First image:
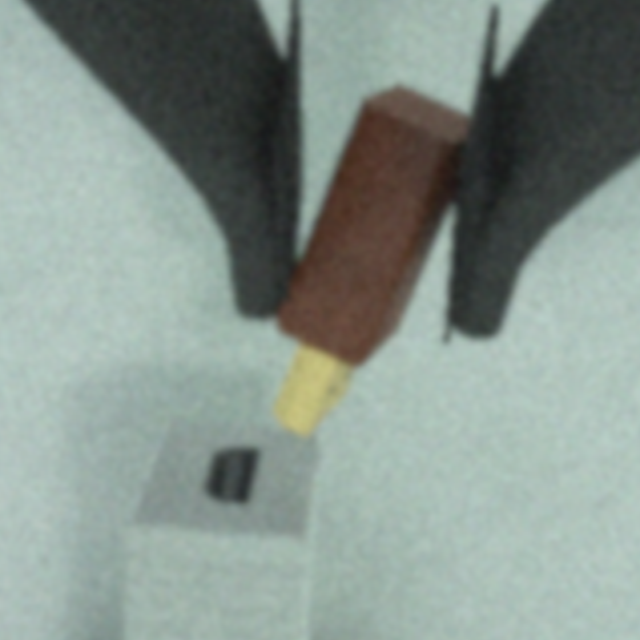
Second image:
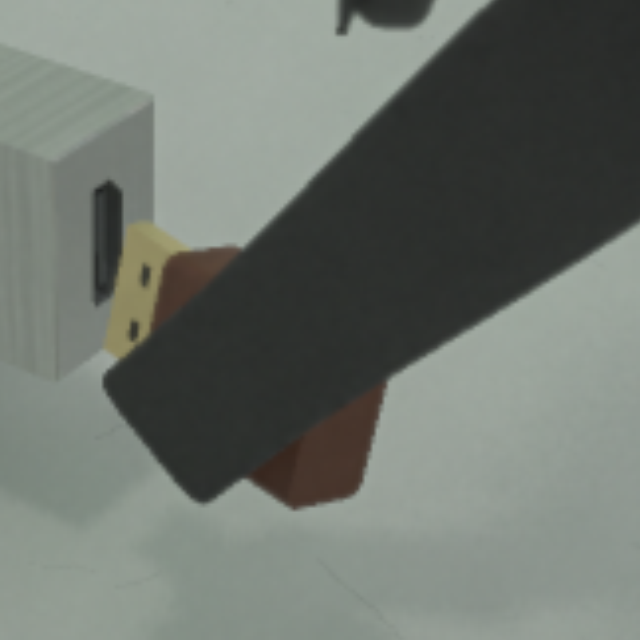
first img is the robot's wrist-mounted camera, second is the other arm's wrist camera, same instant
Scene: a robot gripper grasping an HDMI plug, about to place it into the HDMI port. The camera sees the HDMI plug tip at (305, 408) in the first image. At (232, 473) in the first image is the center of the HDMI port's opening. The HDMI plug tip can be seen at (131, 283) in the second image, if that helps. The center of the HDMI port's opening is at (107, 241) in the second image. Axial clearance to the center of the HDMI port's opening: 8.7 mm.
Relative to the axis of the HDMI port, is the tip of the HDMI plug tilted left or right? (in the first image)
Left
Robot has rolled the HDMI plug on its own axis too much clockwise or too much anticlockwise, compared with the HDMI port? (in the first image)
clockwise
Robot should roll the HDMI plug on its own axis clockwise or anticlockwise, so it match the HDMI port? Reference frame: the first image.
anticlockwise
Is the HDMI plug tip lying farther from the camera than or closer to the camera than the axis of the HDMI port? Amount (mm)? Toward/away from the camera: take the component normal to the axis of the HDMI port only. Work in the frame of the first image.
2.0 mm closer
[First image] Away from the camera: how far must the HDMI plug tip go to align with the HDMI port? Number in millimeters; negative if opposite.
2.0
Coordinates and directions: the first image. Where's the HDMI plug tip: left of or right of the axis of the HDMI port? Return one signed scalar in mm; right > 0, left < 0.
7.2
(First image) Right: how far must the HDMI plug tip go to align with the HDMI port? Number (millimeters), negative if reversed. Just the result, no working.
-7.2
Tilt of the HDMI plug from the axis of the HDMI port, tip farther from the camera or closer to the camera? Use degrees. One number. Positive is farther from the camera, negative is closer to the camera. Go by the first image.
1
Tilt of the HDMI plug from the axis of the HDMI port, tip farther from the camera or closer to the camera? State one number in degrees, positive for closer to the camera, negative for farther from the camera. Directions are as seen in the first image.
-1
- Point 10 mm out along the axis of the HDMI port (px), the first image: (236, 385)
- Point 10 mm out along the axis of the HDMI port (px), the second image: (184, 270)
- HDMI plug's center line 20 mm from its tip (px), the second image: (256, 370)
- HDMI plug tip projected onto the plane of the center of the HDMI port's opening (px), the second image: (64, 257)
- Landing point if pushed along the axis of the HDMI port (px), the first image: (300, 485)
